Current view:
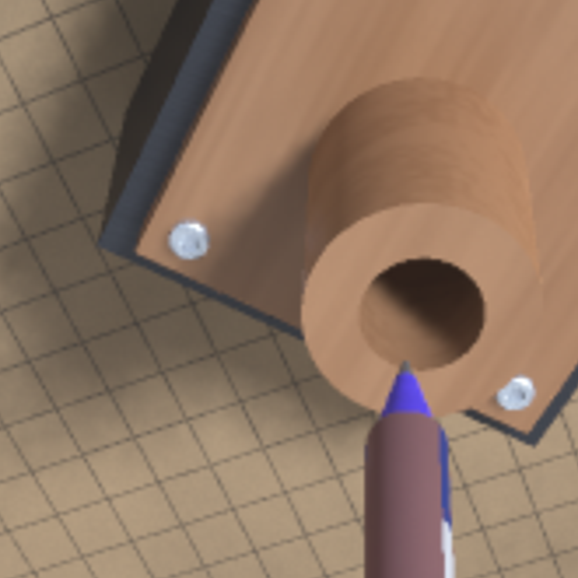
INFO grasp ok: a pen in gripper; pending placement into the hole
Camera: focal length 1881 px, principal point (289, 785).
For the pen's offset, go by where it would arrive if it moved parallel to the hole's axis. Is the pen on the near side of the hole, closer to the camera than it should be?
Yes
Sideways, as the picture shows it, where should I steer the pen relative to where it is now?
Further right
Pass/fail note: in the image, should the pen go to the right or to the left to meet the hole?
To the right
